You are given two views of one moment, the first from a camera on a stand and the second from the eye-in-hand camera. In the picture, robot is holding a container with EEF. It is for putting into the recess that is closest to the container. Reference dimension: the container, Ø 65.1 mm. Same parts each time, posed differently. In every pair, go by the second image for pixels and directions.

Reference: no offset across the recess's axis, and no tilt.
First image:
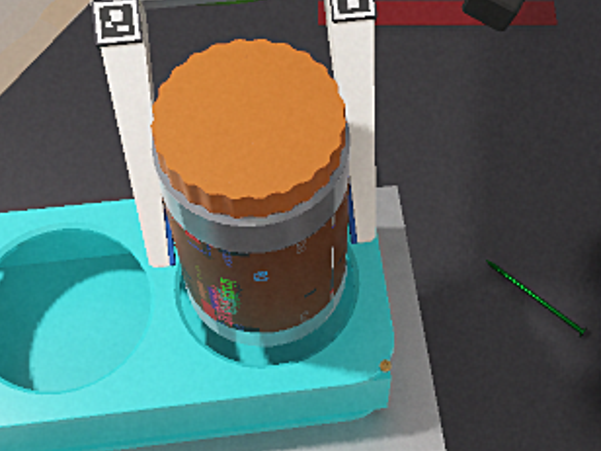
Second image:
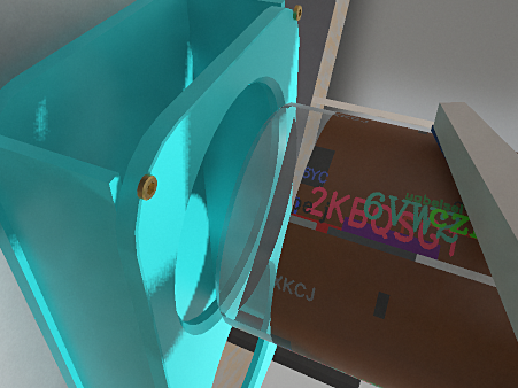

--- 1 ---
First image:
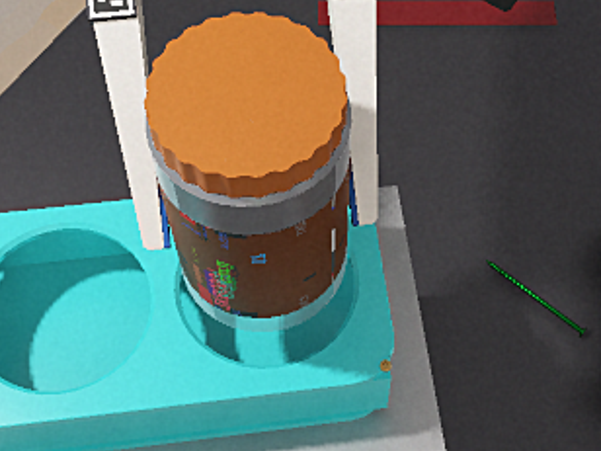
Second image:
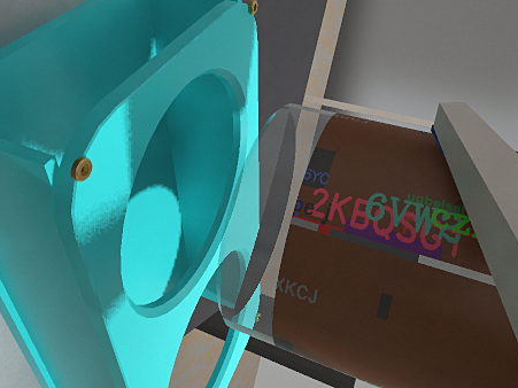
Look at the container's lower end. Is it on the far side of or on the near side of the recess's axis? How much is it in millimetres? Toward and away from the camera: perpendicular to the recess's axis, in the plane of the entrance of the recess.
0.0 mm
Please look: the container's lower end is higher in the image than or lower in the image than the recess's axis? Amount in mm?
Higher, 0.1 mm
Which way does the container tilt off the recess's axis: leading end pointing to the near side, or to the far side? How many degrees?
Near side, 0.4 degrees
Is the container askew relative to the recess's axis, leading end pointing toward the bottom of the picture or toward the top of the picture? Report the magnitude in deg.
Down, 0.5 degrees
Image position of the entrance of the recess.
(197, 190)
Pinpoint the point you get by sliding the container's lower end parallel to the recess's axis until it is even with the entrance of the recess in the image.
(198, 190)
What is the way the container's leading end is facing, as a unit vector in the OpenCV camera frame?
[-0.91, -0.21, 0.34]
